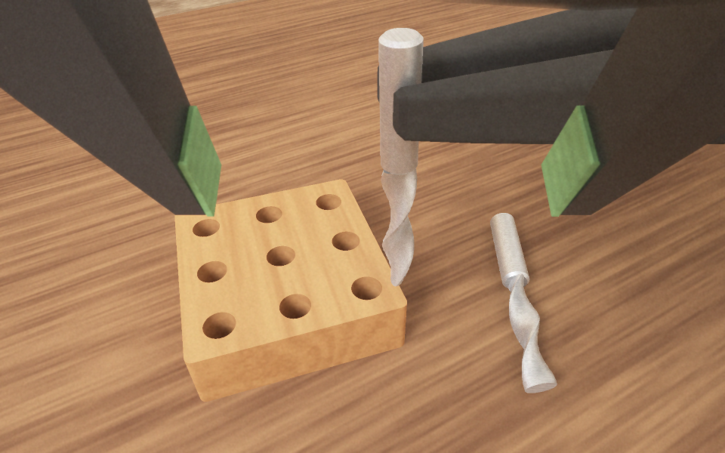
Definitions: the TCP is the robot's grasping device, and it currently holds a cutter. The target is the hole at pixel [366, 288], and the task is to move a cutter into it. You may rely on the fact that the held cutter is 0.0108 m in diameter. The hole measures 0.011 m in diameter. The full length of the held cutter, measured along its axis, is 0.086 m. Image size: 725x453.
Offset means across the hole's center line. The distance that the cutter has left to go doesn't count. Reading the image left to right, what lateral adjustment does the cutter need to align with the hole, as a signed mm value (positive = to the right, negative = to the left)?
-10.9 mm
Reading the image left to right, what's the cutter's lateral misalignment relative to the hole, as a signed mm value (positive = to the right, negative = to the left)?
+10.9 mm
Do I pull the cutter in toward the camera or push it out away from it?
Pull it in toward the camera, 2.4 mm.
